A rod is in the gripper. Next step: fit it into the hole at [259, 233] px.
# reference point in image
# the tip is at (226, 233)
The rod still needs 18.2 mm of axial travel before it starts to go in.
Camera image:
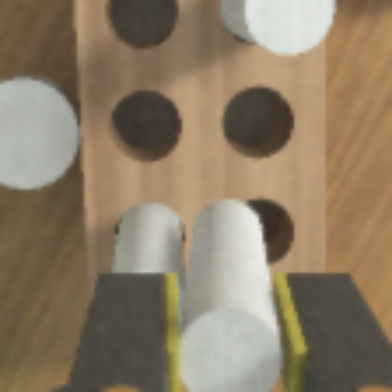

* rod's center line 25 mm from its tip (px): (227, 261)
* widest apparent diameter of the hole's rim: 71 px
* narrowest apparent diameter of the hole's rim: 68 px
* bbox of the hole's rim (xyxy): [224, 198, 294, 267]
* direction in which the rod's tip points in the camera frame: [0.05, -0.26, 0.97]
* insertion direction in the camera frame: [0.00, -0.26, 0.97]
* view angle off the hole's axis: 11.8°
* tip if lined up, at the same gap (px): (267, 250)
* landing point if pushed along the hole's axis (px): (221, 217)

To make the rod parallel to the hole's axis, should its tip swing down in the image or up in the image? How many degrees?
0.1° down

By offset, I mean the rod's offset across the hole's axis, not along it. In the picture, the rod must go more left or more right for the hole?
More right

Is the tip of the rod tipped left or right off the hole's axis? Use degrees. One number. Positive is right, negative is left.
3.0

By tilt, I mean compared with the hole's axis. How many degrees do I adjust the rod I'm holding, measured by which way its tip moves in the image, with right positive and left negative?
-3.0°

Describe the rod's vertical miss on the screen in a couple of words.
Too far up
